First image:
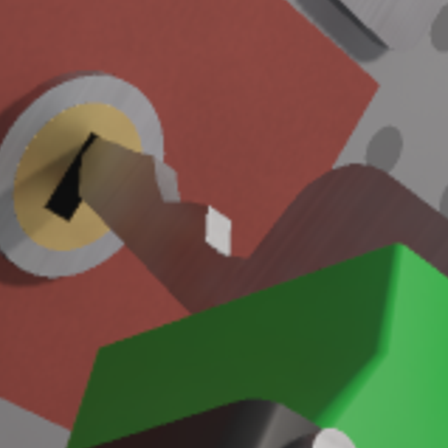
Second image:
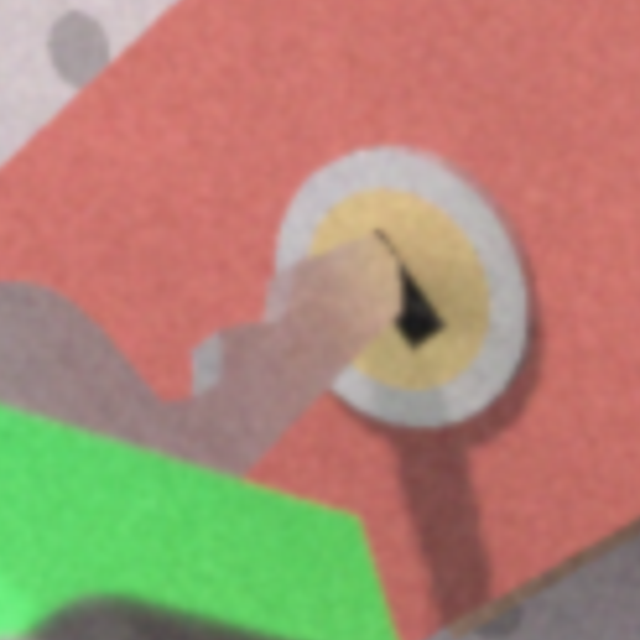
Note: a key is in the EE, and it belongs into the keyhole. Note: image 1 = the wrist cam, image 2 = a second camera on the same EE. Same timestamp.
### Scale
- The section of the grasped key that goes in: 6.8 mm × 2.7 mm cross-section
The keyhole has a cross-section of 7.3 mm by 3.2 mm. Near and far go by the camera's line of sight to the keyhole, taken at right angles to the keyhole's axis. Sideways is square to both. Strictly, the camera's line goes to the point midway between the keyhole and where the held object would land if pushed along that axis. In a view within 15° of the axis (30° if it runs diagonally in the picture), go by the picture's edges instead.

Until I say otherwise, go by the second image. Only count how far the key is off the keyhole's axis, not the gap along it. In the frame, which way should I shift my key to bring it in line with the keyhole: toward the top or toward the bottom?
bottom
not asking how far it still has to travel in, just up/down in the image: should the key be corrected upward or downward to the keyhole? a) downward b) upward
a
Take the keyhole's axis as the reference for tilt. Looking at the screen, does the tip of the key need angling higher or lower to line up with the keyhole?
Lower
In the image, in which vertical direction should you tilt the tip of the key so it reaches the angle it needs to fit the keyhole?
Down
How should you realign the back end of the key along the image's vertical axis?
Tilt it up
